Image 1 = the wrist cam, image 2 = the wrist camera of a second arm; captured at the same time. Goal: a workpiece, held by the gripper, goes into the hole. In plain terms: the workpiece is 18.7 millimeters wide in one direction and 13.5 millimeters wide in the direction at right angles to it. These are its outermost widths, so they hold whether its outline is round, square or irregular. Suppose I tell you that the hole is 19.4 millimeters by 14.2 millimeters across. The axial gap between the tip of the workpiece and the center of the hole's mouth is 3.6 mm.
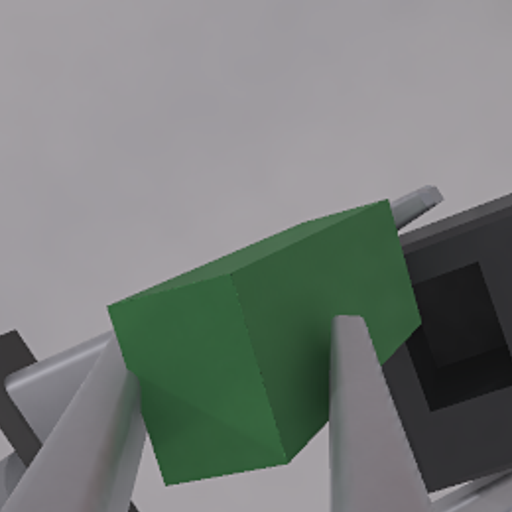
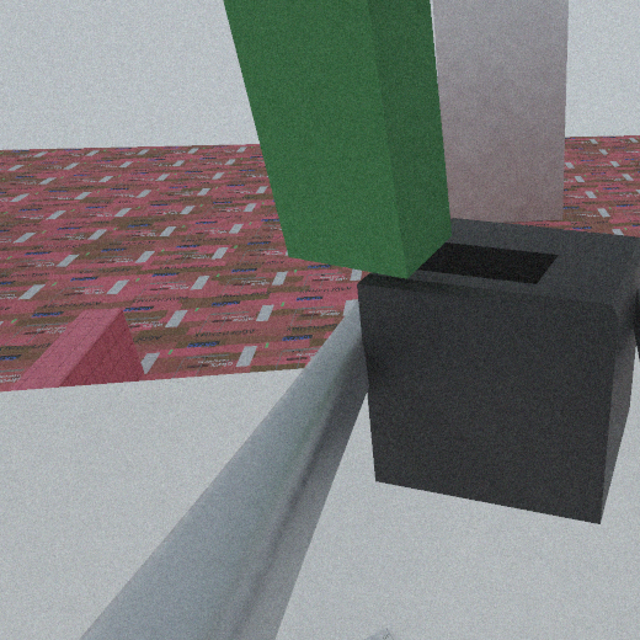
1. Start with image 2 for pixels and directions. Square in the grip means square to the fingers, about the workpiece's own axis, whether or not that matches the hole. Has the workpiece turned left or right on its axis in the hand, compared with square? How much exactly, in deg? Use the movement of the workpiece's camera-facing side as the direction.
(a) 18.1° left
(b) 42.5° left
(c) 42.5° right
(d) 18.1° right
d
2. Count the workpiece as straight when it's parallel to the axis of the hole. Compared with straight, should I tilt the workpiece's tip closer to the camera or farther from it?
Closer to the camera.
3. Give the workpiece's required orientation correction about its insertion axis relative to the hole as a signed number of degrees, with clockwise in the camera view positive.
-5.0°
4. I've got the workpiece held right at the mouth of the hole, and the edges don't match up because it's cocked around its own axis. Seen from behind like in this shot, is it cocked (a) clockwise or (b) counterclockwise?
a
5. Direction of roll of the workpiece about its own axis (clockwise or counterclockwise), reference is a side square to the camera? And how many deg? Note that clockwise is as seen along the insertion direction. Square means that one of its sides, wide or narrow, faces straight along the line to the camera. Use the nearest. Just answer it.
35.7° clockwise
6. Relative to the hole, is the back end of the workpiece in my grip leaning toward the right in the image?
No
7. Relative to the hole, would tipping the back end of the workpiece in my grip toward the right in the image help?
Yes
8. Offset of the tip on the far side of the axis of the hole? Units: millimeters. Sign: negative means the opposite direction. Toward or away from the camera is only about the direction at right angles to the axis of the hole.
-2.6
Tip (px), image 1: (361, 272)
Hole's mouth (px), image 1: (453, 338)
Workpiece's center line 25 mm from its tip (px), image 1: (310, 307)
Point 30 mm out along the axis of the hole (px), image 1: (450, 380)
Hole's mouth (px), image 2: (487, 261)
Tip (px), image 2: (372, 246)
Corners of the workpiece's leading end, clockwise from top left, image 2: (288, 257), (343, 218), (452, 236), (407, 279)
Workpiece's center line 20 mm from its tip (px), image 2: (348, 105)
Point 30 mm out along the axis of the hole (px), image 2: (486, 51)
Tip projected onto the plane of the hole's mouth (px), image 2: (374, 269)
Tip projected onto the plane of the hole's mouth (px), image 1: (364, 269)
